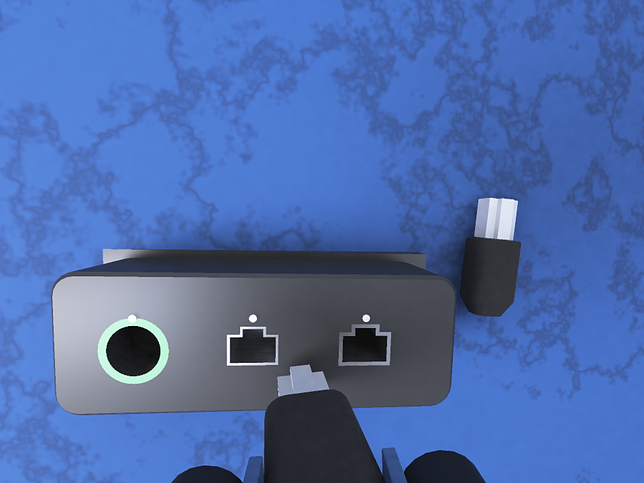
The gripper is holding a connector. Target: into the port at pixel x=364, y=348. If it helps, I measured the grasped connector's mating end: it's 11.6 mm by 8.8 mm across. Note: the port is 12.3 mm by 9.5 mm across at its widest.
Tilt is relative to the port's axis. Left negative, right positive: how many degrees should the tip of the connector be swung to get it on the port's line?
4.2°
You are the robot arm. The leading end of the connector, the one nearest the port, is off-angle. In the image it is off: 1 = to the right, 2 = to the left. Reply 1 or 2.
2
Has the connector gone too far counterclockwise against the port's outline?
Yes
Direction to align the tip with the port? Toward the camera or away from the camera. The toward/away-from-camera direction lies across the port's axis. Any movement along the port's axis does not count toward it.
Toward
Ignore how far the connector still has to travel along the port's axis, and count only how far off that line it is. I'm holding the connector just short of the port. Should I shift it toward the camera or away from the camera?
I should shift it toward the camera.
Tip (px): (300, 385)
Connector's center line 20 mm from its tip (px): (311, 436)
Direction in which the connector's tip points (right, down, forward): [-0.16, -0.07, 0.98]
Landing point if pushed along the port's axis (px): (300, 377)
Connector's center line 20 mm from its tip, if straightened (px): (303, 437)
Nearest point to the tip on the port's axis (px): (368, 355)
